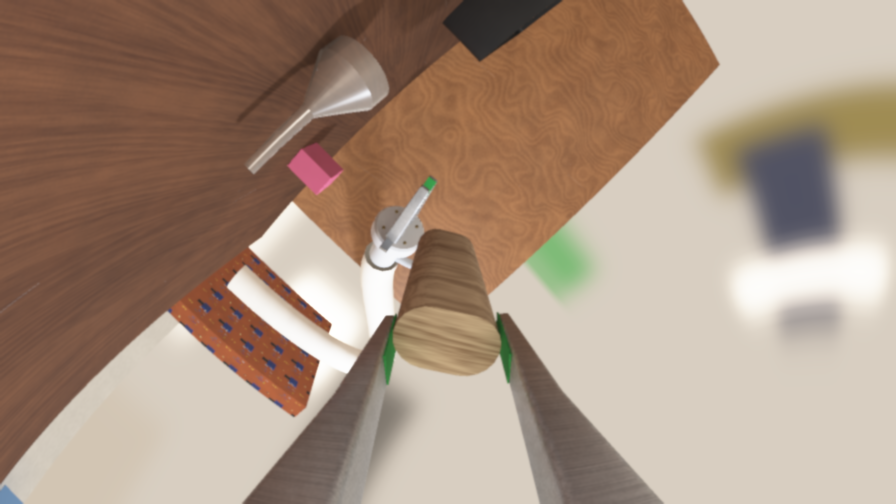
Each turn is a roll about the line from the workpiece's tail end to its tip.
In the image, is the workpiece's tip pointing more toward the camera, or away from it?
Away
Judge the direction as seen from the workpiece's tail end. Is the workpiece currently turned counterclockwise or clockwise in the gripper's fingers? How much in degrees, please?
15 degrees clockwise
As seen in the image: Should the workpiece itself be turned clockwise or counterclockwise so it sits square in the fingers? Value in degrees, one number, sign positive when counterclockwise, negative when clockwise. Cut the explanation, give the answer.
15
